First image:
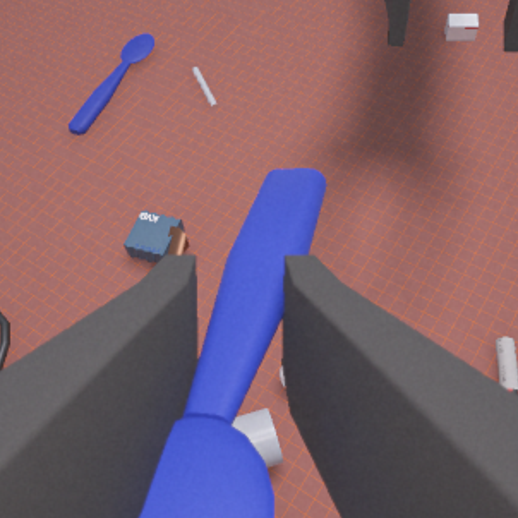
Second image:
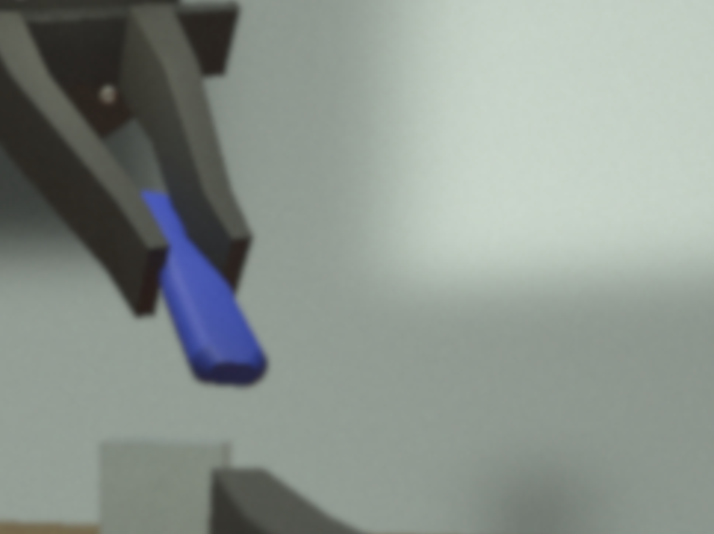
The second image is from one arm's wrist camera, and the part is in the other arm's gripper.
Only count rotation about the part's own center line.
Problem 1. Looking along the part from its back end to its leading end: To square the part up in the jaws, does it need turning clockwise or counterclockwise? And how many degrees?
clockwise, 7 deg
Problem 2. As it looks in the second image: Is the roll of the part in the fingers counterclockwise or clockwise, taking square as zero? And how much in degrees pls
clockwise, 7 deg
